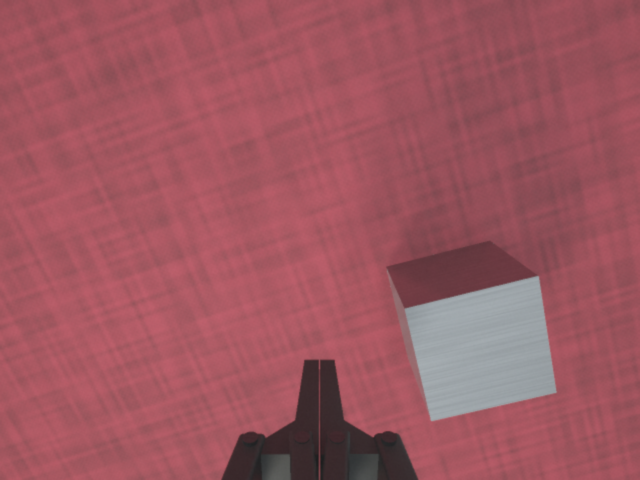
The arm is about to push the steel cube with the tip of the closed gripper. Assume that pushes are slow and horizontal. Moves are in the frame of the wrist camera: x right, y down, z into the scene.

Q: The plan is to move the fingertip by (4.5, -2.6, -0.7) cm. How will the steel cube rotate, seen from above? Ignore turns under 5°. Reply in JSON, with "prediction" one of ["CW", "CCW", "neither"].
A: {"prediction": "CW"}
